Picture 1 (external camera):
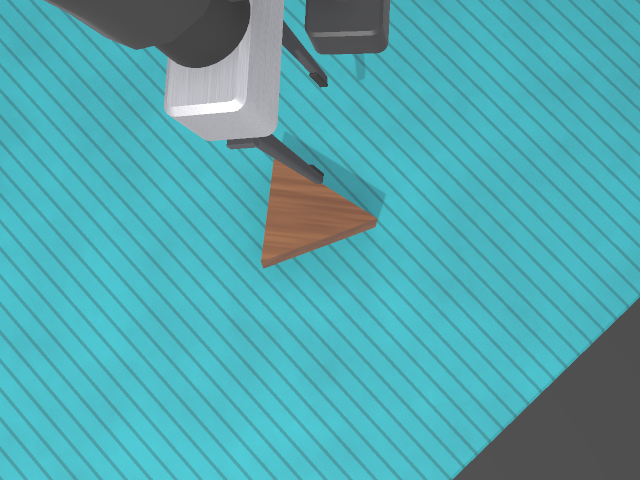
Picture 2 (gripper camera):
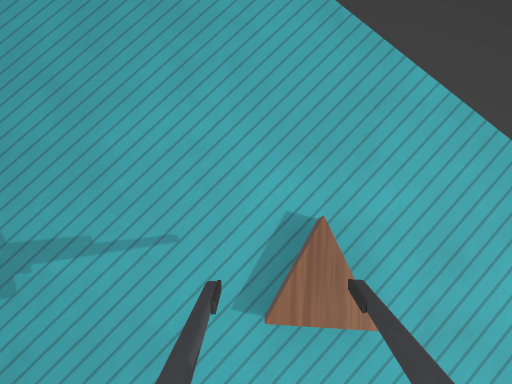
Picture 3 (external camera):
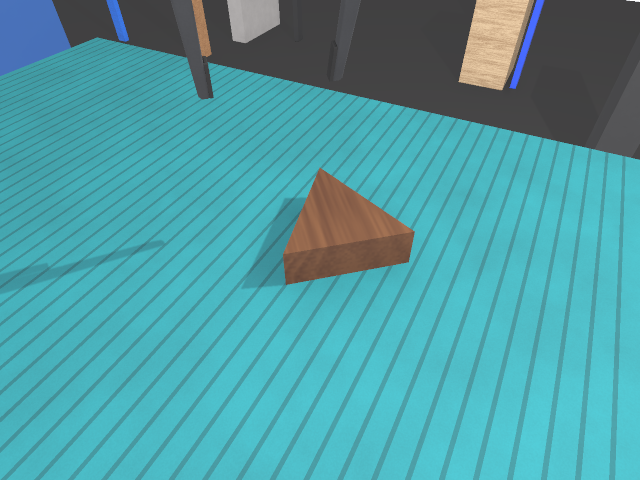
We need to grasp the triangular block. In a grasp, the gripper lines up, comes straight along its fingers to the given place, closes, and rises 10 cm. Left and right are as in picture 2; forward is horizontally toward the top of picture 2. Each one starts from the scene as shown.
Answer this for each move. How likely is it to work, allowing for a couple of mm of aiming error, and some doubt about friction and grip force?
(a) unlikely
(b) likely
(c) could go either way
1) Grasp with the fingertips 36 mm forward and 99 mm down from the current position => a
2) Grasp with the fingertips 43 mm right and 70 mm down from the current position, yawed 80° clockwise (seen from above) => a
